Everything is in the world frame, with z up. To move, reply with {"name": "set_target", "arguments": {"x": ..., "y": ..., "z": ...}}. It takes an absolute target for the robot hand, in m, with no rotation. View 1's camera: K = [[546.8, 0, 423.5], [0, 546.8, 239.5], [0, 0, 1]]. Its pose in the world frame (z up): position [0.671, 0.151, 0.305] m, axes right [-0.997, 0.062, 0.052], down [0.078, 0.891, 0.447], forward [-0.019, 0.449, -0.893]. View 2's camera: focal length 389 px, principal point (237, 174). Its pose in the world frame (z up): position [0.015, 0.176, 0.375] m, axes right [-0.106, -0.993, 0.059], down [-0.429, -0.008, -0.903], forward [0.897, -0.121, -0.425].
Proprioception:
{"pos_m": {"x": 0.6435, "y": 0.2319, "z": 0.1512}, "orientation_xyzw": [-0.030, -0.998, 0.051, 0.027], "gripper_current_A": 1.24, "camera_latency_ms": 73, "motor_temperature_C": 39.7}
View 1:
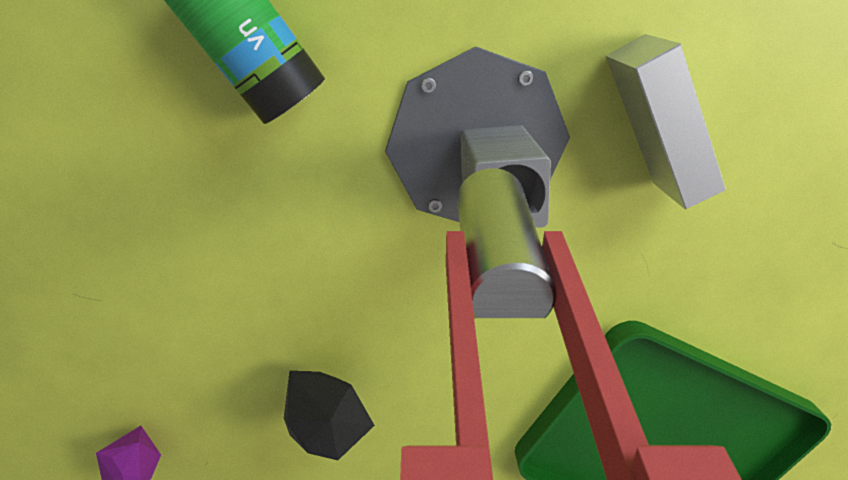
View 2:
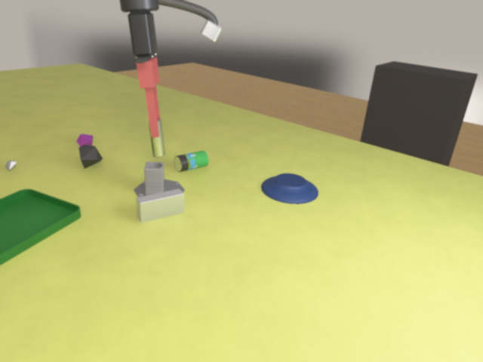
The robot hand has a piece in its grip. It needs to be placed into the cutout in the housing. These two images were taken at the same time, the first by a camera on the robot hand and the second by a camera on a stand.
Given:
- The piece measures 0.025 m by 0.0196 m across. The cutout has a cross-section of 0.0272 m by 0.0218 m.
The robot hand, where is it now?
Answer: {"x": 0.6435, "y": 0.2319, "z": 0.1512}
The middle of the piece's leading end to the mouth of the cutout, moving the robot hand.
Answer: {"name": "set_target", "arguments": {"x": 0.6320, "y": 0.2384, "z": 0.1366}}
